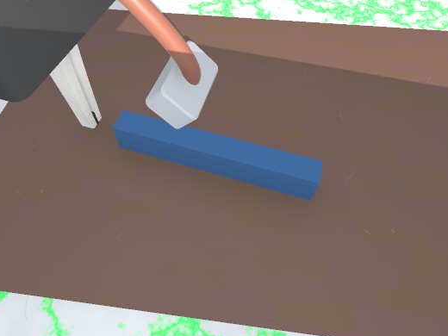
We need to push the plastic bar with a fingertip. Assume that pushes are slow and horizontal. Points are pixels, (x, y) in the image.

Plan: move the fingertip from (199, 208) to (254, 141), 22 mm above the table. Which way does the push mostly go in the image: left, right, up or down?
up

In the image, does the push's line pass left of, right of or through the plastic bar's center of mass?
Right of it

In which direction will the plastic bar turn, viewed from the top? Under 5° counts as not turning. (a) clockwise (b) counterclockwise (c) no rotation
b
